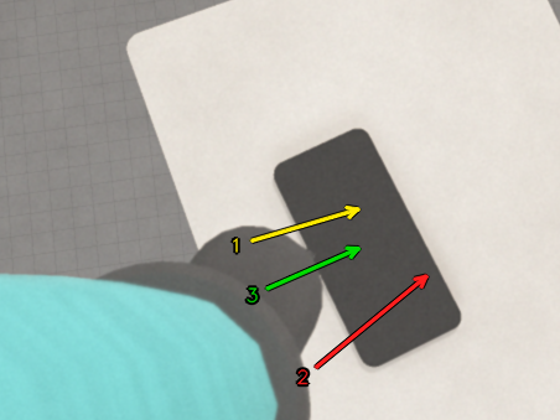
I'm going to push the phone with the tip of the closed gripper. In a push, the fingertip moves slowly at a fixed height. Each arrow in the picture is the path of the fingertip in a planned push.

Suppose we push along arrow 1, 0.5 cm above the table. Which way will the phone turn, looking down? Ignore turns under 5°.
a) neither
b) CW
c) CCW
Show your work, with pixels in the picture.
The push goes from (252, 240) to (357, 209).
In the picture, it goes mostly right.
The center of mass is at (365, 244).
The push's line passes above the center of mass.
Pushing right, above the center of mass, turns it clockwise.
Answer: b
